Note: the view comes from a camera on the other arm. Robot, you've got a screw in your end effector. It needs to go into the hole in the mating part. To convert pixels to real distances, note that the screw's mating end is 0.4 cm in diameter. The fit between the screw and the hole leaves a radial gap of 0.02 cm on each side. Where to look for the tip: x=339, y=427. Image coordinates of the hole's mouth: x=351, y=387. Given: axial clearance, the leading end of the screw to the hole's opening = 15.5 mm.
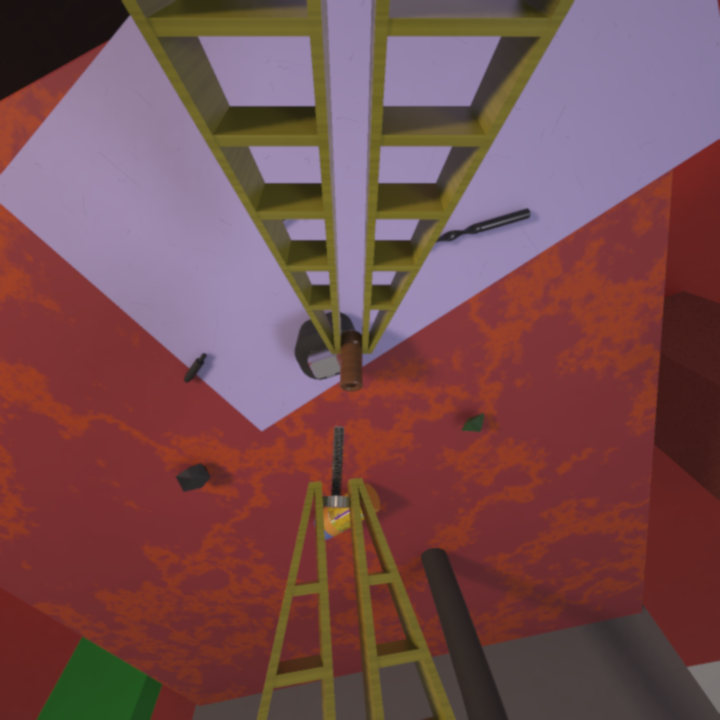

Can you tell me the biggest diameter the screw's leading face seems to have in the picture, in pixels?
11 px

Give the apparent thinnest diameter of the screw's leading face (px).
3 px

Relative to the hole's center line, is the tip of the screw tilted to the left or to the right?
Right

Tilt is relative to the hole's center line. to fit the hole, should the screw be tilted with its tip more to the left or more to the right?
left

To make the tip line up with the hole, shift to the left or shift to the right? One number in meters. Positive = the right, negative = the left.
0.0042

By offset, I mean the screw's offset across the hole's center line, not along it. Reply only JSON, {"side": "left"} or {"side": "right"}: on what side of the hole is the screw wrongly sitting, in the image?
{"side": "left"}

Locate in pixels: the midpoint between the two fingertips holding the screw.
x=334, y=482

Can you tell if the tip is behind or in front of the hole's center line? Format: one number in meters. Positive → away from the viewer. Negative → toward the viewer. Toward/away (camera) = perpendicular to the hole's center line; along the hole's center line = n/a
0.0009

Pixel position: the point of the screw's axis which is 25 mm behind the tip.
x=335, y=503

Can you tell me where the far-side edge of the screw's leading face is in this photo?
x=339, y=428

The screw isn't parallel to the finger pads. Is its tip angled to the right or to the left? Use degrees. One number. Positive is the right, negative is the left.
7

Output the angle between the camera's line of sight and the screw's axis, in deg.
76°

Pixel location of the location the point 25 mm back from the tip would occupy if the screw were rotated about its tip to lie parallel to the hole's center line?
x=337, y=503

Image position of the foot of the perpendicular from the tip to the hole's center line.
x=351, y=426

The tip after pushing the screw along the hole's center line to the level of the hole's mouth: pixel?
x=340, y=388

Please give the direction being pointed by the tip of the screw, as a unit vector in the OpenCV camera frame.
[0.03, -0.90, 0.44]

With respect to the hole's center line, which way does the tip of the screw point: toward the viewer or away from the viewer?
Toward

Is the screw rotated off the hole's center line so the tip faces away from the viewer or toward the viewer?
Toward

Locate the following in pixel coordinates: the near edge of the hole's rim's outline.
x=351, y=384
